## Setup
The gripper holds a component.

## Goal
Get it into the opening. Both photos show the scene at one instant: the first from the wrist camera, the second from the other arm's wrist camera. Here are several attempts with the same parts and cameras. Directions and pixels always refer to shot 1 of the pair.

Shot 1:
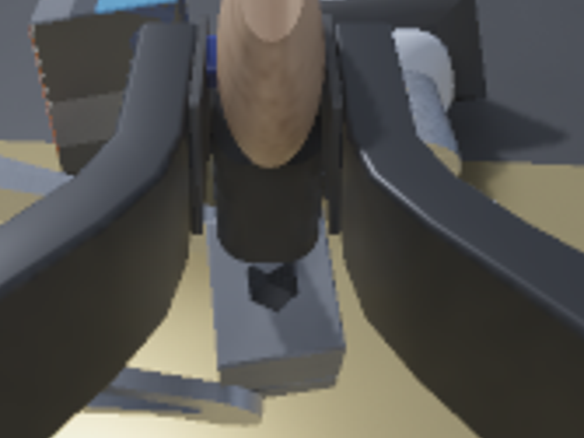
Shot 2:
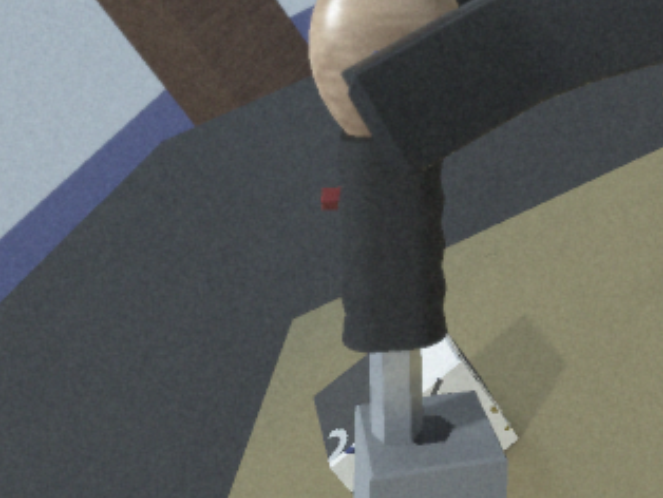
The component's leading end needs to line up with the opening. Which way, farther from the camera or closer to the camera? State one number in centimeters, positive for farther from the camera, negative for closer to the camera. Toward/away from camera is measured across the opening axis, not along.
-0.39
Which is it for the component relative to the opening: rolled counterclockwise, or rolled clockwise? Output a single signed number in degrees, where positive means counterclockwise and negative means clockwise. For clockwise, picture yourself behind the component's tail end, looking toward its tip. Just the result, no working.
-8

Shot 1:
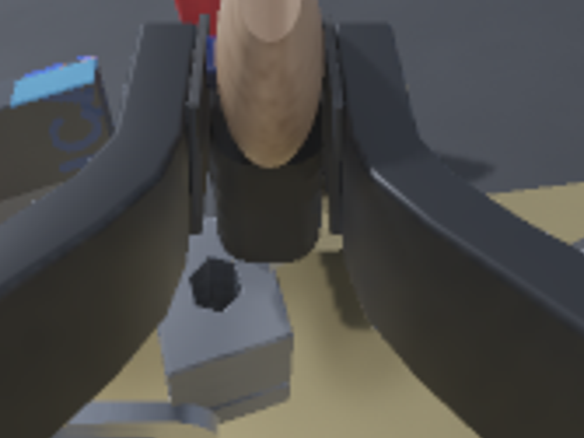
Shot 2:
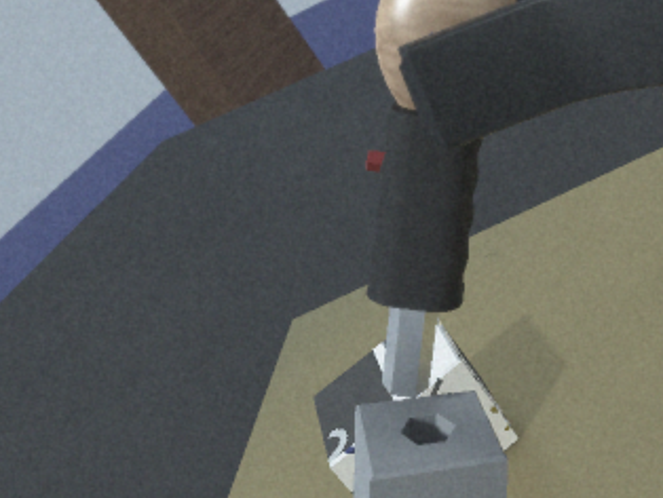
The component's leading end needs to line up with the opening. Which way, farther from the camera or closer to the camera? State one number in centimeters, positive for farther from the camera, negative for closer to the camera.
-0.36
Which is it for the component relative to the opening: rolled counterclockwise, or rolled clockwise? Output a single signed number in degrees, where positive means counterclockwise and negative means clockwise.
-16

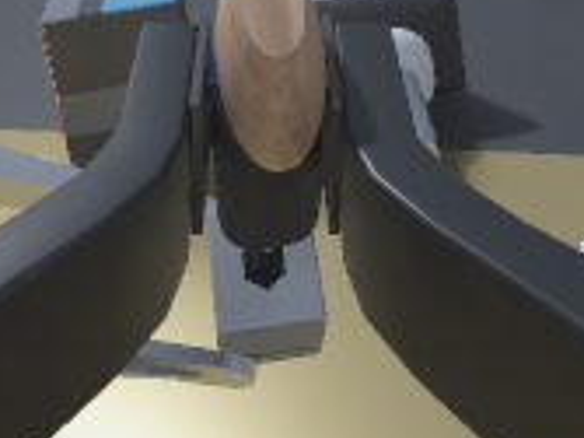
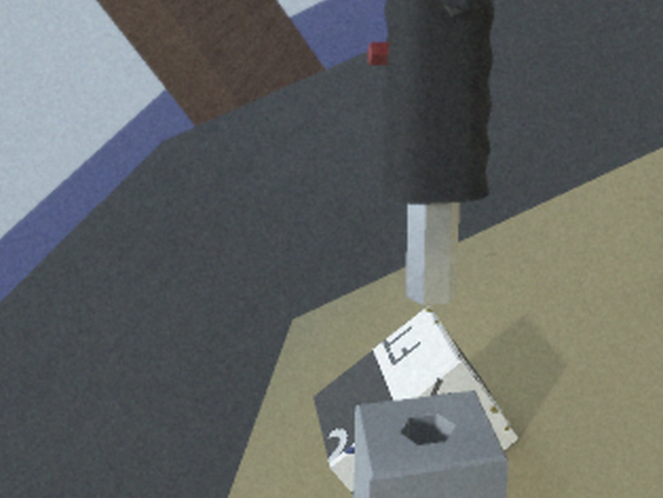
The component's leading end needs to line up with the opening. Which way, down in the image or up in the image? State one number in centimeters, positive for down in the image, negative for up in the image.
-0.01
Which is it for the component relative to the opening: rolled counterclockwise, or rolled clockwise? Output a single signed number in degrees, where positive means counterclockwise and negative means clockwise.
0

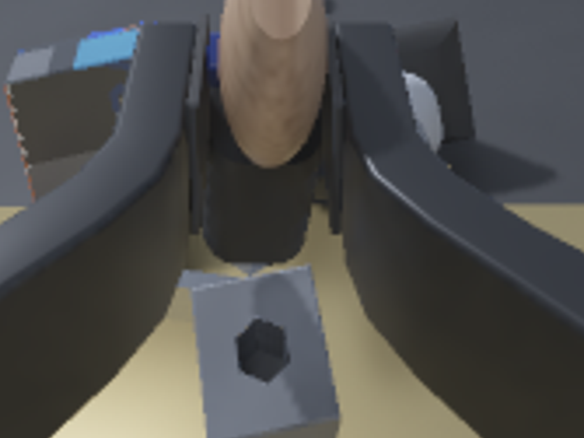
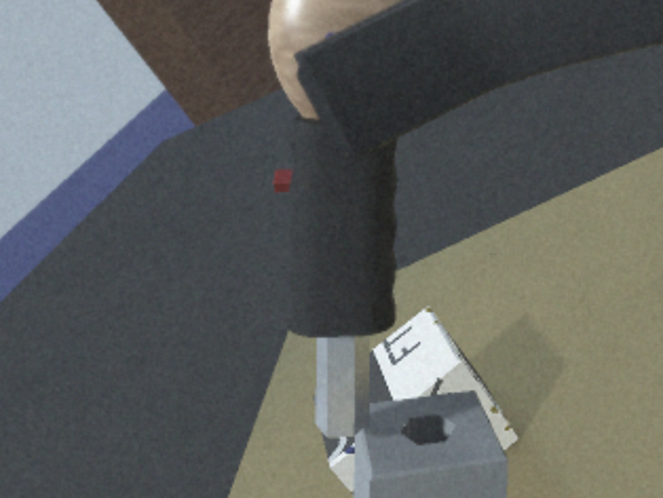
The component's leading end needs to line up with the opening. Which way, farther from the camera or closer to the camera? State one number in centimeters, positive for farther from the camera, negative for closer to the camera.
-1.07
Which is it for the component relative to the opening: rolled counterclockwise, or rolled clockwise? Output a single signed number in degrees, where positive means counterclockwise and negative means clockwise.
-10

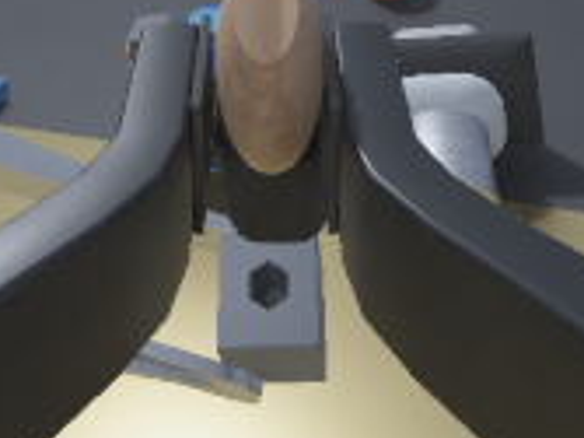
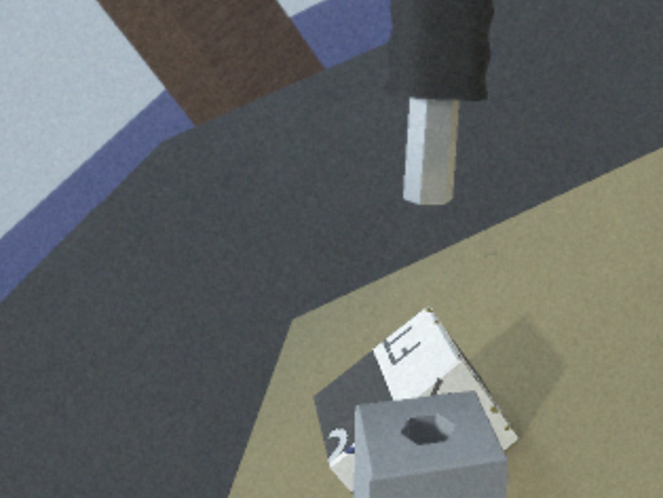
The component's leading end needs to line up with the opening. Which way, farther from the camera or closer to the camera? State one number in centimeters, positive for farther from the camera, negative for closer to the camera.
0.12
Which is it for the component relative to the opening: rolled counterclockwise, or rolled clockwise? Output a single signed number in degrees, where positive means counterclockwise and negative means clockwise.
0
